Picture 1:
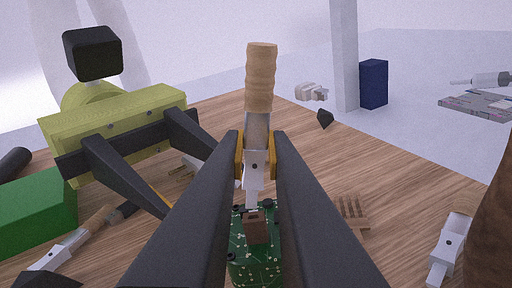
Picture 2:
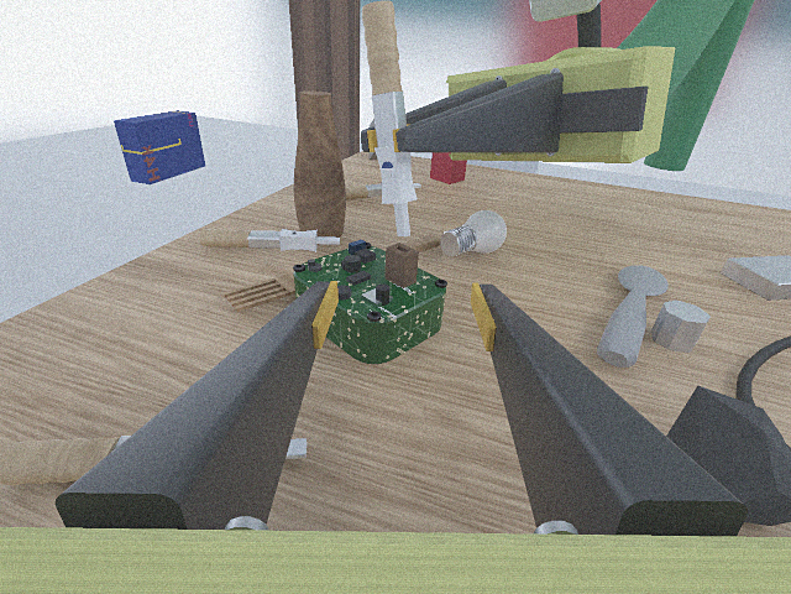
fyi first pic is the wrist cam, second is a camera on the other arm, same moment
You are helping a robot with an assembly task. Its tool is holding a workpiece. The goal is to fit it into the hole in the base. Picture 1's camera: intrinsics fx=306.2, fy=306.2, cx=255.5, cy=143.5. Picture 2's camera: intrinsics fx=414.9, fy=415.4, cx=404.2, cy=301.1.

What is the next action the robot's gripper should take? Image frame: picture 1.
Tilt the workpiece's upper end 14° left and 2° away from the camera, pivoting on its leading end. Roll it 4° clockwise, as seen from its upper end. Then push it straight in.

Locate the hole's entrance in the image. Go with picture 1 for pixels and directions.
(253, 216)

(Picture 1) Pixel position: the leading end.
(251, 207)

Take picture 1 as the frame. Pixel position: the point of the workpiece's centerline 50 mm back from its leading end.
(256, 123)

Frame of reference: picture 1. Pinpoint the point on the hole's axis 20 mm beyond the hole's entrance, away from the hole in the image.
(246, 187)

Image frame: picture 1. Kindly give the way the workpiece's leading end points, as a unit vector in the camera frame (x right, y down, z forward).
[-0.06, 0.89, 0.45]

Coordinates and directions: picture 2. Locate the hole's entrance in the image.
(402, 249)

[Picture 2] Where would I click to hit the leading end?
(403, 235)

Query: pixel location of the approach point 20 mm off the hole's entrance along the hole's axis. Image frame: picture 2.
(405, 207)

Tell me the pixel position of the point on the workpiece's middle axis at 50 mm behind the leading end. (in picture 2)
(389, 113)

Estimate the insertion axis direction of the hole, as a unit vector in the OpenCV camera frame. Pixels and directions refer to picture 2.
[-0.06, 0.85, 0.53]

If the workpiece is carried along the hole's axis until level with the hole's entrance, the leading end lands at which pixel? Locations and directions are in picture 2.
(402, 249)

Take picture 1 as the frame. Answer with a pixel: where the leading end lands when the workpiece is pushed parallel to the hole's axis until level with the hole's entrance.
(253, 216)
